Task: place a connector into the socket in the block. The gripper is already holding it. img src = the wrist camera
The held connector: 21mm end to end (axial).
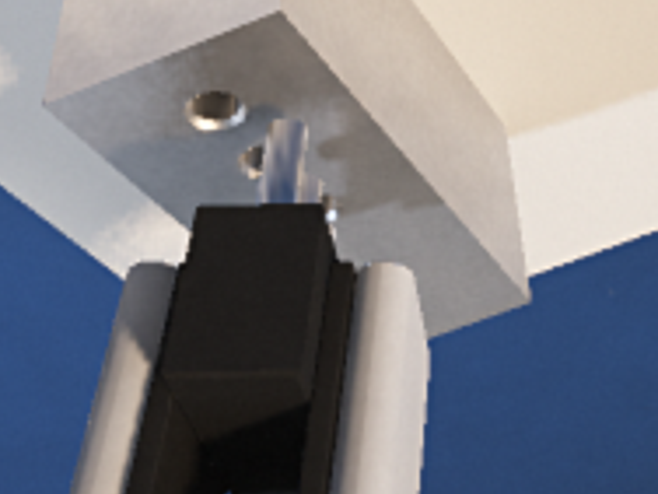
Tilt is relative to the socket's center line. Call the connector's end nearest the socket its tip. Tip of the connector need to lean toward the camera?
No
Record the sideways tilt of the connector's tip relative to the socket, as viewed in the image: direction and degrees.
Right, 7°
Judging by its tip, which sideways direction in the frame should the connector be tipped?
Left
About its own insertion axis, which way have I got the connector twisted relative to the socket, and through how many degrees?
Clockwise, through 21 degrees.
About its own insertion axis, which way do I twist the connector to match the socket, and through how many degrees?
Counterclockwise, through 21 degrees.
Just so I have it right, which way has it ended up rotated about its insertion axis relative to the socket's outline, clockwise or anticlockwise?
Clockwise
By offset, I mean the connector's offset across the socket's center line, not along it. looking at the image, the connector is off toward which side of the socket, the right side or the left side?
the right side
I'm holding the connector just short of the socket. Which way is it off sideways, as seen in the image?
Right.
